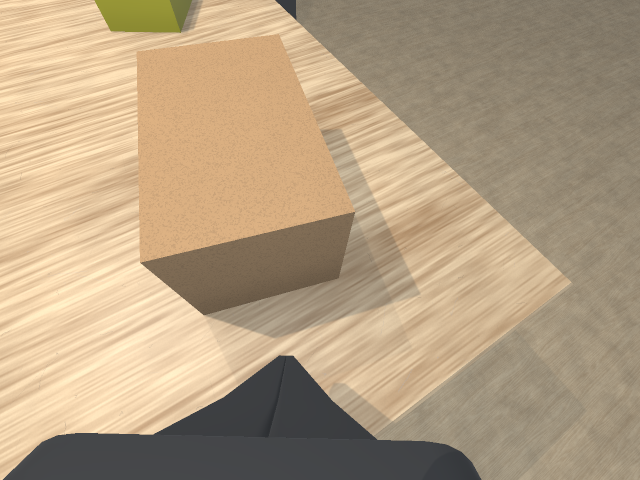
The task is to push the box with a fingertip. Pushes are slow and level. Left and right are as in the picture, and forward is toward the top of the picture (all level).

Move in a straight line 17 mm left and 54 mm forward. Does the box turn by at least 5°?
No.

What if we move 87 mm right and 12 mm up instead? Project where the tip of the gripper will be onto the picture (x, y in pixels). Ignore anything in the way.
(499, 357)

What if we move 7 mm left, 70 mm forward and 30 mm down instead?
(284, 247)

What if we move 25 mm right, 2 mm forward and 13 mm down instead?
(340, 358)

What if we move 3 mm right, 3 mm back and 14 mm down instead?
(293, 371)
